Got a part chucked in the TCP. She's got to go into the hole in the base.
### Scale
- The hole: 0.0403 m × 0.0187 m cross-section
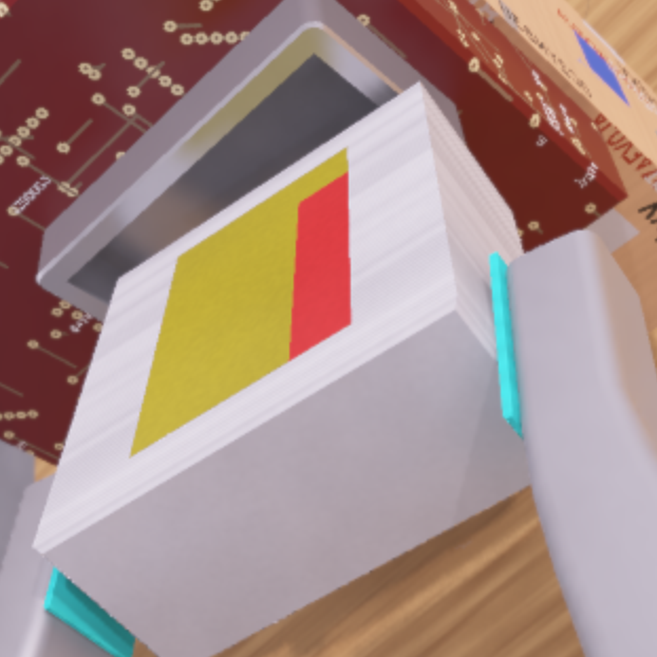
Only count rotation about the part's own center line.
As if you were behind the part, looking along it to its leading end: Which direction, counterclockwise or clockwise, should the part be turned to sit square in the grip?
Clockwise
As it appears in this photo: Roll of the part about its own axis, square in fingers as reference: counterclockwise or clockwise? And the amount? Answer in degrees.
Counterclockwise, 2.0°
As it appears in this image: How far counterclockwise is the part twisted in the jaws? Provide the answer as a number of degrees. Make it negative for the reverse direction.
+2.0
